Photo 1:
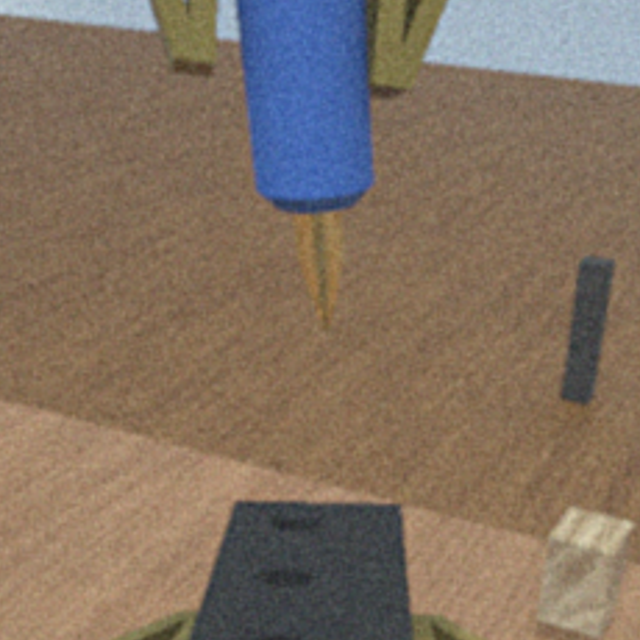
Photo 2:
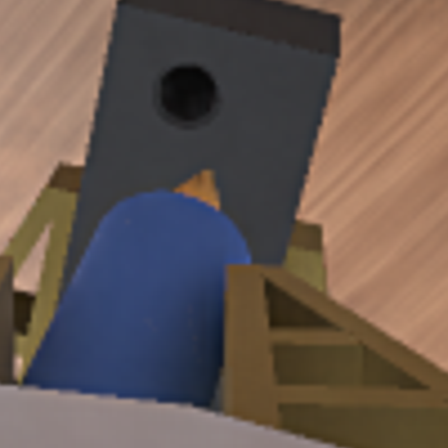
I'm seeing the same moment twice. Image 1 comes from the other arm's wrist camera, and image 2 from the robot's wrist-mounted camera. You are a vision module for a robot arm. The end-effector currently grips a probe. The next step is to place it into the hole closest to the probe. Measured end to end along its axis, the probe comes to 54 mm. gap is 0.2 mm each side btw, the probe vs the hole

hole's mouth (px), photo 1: [296, 520]
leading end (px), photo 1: [326, 328]
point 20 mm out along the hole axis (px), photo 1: [294, 371]
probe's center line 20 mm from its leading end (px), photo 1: [312, 153]
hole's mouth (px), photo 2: [187, 95]
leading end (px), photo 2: [207, 172]
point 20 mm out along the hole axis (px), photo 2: [166, 161]
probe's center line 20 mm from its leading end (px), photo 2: [162, 284]
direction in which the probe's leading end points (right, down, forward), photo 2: [0.18, -0.56, 0.81]
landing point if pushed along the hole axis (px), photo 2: [228, 87]
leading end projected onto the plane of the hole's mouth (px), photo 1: [327, 516]

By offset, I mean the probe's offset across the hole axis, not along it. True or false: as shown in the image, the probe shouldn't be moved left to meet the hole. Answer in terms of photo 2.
False

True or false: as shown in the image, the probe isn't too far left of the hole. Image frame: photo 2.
True

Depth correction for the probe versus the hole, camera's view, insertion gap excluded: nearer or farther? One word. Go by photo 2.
farther

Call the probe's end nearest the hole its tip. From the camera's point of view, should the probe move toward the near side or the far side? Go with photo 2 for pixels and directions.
Toward the far side.

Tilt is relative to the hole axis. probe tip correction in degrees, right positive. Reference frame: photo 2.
-4

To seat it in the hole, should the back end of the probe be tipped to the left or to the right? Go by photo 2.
right

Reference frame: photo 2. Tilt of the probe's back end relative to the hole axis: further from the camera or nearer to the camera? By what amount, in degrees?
further, 8 degrees

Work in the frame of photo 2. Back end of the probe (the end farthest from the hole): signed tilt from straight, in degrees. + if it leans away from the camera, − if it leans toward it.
8°
